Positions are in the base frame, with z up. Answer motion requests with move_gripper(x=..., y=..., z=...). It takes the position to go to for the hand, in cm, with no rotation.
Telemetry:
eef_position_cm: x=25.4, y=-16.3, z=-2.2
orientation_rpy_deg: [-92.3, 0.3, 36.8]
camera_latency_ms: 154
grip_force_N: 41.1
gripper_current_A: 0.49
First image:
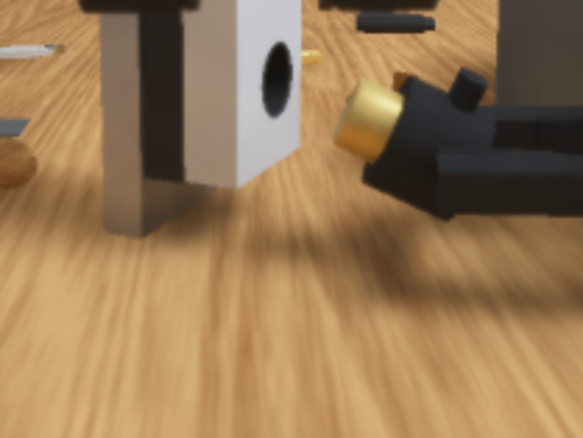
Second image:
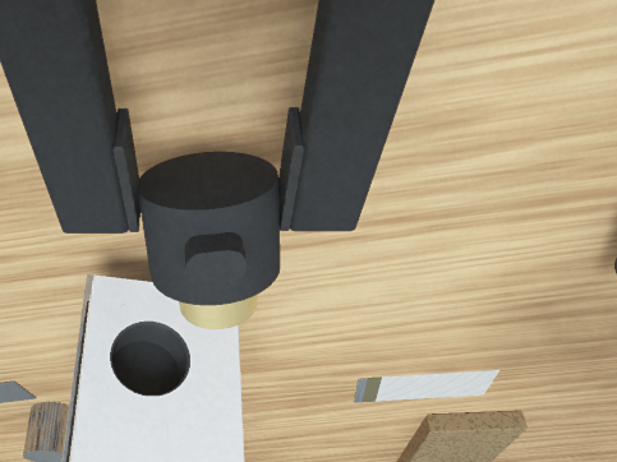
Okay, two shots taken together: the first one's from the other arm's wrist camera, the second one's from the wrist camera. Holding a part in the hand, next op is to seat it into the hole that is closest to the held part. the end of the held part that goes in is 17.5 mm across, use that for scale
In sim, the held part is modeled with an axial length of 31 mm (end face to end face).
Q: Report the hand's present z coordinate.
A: -2.2
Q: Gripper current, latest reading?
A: 0.49 A
